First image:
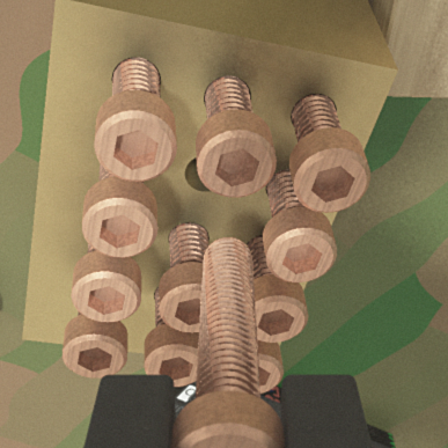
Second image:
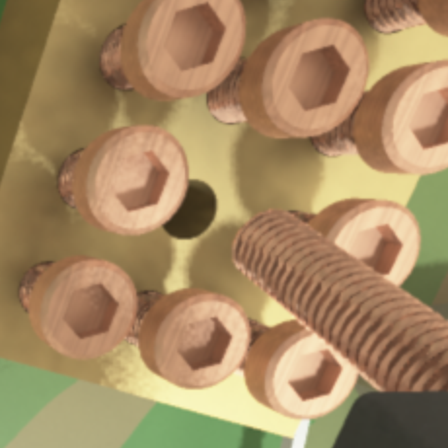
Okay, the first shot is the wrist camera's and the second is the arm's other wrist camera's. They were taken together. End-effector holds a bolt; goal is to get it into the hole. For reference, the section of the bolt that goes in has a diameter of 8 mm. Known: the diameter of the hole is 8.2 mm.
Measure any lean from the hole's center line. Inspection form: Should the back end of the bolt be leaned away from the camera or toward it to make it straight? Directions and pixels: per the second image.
The back end should be leaned 5.9° toward the camera.
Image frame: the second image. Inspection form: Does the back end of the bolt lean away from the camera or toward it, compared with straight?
The back end leans 5.9° away from the camera.
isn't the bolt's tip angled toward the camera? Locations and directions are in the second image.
yes
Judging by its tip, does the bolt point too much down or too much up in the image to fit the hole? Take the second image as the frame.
up
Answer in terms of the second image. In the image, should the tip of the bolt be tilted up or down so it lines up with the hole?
down
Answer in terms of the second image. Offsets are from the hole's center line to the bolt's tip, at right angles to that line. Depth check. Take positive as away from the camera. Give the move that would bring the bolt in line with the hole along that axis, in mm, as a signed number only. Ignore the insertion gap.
+1.8
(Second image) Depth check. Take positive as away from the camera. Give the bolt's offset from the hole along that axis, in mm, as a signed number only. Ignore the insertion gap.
-1.8
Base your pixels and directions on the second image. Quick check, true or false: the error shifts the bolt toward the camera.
True
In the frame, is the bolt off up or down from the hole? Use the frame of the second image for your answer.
down
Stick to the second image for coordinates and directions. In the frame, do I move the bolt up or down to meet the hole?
up
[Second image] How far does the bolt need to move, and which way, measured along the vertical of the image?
2.5 mm toward the top
